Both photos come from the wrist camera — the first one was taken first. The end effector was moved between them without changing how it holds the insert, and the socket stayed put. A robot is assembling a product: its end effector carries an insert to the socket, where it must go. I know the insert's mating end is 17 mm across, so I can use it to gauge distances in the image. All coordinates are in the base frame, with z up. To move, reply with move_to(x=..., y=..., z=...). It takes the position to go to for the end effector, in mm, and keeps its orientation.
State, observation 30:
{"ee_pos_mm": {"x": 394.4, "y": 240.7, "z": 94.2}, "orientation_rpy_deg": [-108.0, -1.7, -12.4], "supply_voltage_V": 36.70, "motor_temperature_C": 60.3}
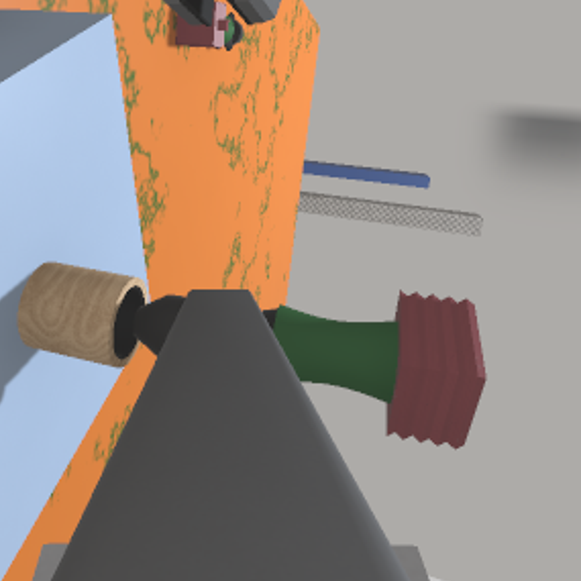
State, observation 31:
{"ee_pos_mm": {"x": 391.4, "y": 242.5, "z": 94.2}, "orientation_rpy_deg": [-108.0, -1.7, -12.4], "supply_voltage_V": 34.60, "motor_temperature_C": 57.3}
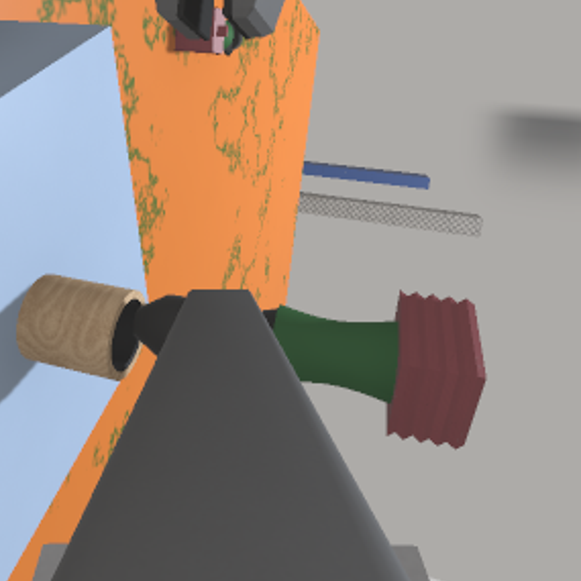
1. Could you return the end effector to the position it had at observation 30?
move_to(x=394.4, y=240.7, z=94.2)
